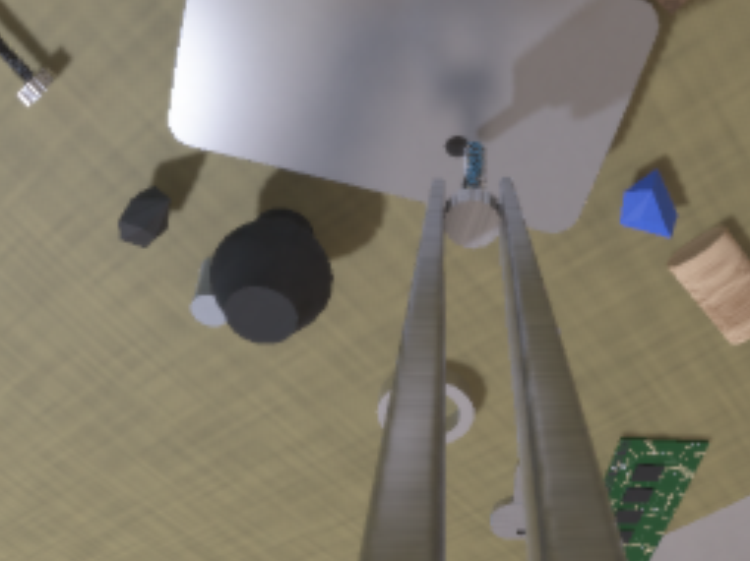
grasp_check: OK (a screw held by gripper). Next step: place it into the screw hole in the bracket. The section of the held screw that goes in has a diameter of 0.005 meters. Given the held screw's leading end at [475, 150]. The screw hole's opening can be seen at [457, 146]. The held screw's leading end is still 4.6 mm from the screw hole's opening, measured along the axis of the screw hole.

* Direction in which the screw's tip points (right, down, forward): [0.04, -0.55, 0.83]
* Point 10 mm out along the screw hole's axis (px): [457, 166]
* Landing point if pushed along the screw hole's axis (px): [474, 141]
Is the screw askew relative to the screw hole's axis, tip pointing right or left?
Right
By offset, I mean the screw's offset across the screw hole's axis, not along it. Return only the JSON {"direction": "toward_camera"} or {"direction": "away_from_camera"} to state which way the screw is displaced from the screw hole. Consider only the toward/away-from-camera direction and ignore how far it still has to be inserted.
{"direction": "toward_camera"}
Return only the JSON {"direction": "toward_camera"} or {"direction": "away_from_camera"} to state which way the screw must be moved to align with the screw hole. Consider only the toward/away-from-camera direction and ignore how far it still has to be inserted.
{"direction": "away_from_camera"}
